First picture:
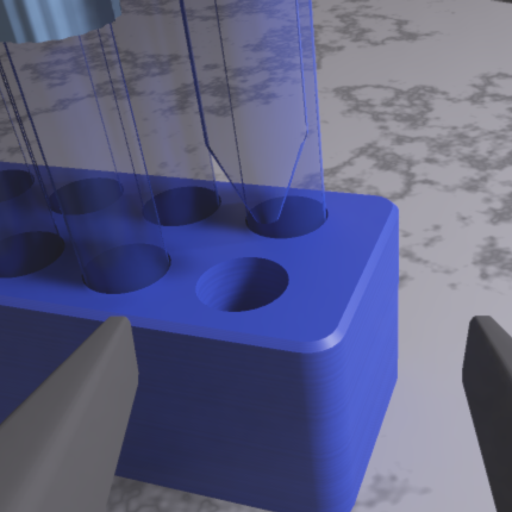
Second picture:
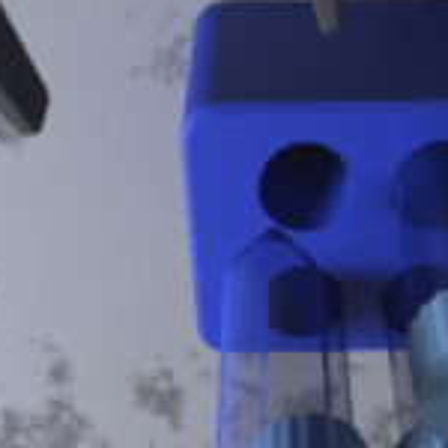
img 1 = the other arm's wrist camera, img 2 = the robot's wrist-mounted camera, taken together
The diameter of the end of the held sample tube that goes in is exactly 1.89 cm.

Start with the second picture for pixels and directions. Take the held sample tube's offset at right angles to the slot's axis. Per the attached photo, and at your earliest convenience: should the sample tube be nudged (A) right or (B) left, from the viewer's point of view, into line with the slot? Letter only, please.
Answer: A

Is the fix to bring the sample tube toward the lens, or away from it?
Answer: Toward the lens, 2 mm.

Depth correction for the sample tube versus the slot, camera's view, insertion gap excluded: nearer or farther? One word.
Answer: nearer
